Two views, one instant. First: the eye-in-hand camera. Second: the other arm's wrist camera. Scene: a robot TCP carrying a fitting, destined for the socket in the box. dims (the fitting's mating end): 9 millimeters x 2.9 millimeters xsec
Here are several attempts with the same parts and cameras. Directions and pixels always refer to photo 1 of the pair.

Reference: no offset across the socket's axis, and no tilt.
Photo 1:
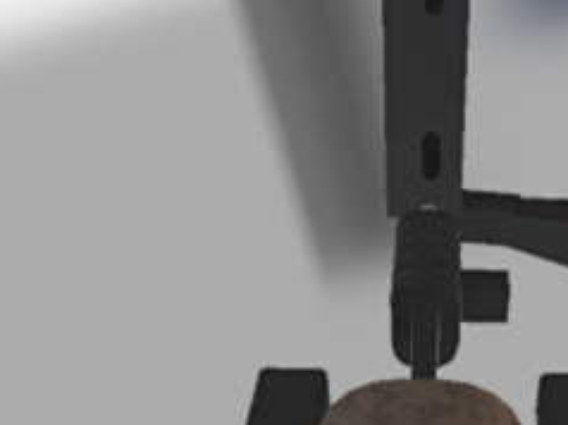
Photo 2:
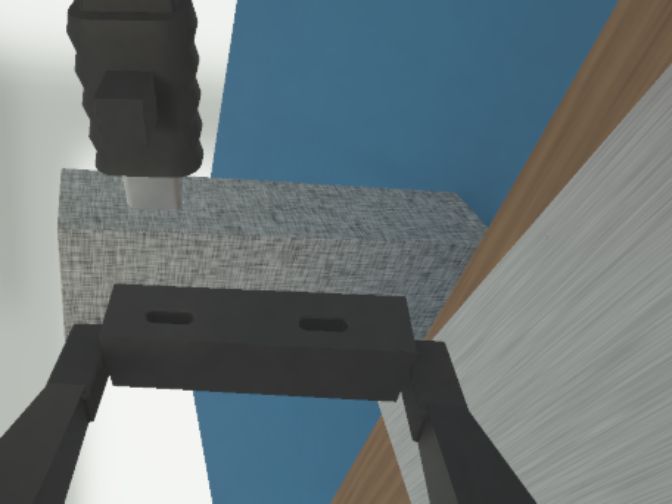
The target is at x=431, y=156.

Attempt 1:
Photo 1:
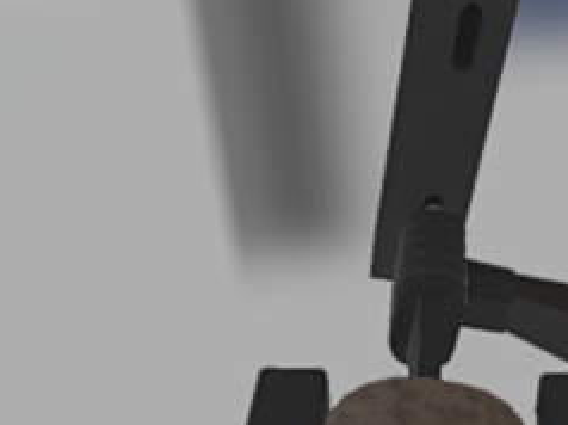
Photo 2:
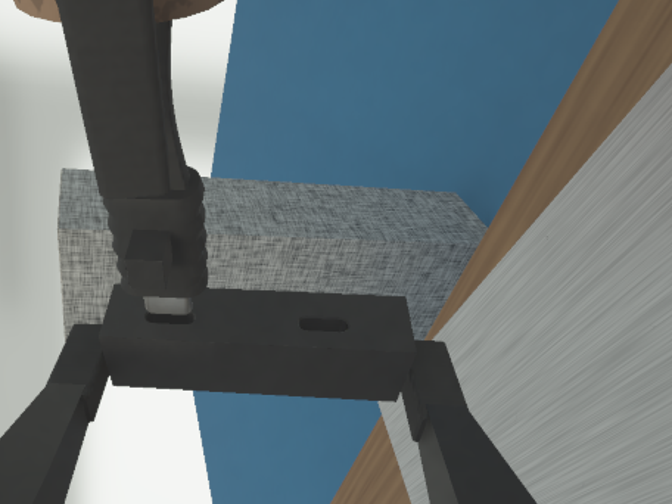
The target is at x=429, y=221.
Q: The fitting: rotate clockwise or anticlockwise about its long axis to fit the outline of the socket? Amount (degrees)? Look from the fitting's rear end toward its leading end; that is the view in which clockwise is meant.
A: 0.0°

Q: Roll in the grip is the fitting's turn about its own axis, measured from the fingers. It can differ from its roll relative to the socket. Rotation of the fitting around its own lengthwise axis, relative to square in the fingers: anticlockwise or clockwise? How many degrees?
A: 9.6° clockwise

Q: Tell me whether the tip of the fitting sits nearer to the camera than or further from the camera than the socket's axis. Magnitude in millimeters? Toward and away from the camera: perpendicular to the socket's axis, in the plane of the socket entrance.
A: 0 mm

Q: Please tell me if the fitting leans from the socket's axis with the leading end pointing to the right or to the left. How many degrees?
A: 0.2° right

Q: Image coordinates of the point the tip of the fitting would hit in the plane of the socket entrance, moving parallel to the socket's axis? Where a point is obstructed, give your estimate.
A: x=429, y=221

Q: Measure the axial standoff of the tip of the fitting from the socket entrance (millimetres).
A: 2

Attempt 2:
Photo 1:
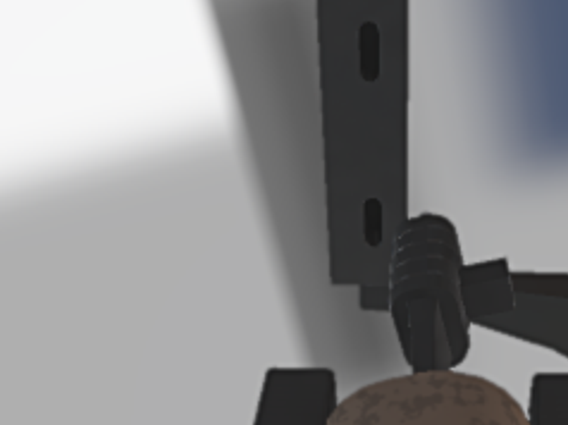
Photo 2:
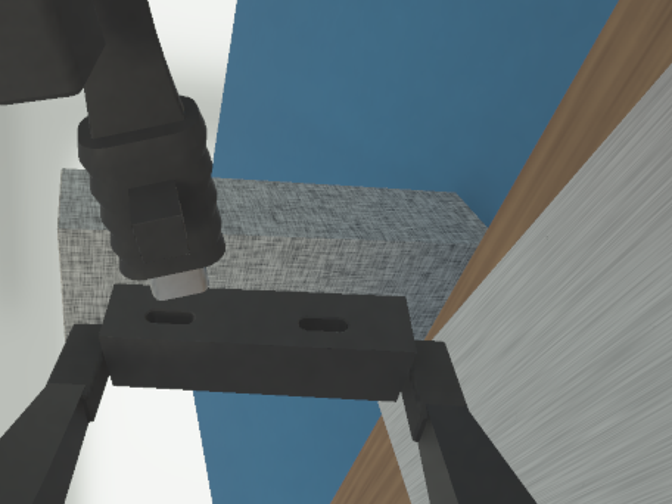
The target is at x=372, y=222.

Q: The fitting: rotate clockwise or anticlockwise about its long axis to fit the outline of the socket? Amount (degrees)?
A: 13.6° clockwise

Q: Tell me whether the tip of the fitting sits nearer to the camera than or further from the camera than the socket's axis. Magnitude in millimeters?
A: 6 mm nearer

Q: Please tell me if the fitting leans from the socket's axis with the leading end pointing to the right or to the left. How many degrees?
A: 1.6° left

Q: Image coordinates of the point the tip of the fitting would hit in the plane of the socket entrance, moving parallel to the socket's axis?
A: x=431, y=197

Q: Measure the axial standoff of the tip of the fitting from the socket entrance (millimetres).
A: 18
